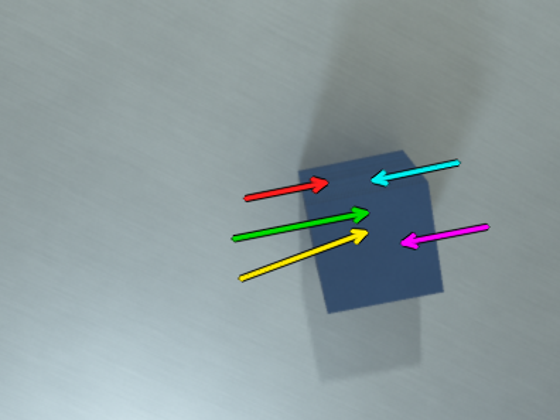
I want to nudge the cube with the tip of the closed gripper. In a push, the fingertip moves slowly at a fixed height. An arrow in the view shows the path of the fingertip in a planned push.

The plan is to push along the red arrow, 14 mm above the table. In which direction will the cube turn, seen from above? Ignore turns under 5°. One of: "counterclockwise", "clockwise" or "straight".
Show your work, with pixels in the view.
The push goes from (246, 198) to (325, 182).
In the view, it goes mostly right.
The center of mass is at (366, 228). Projected to the push's height, it's at (364, 222).
The push's line passes above the center of mass.
Pushing right, above the center of mass, turns it clockwise.
Answer: clockwise
